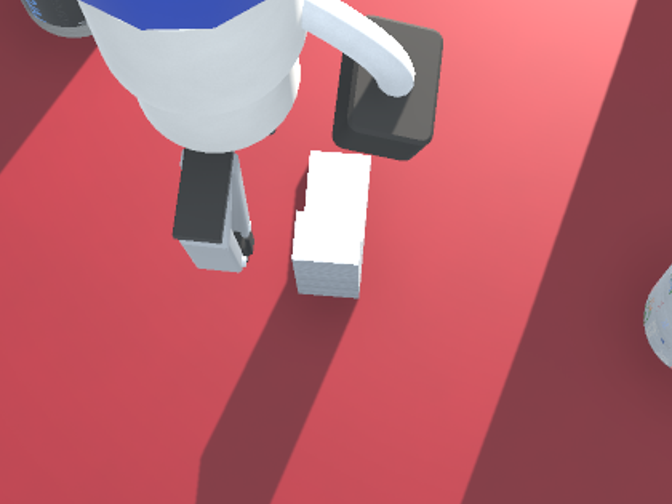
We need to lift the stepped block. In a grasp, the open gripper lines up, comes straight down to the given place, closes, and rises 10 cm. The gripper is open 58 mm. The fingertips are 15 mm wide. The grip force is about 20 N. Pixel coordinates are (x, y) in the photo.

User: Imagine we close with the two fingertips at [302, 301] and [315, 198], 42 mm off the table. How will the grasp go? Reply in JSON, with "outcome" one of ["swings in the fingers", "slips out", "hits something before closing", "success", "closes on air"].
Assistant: {"outcome": "success"}
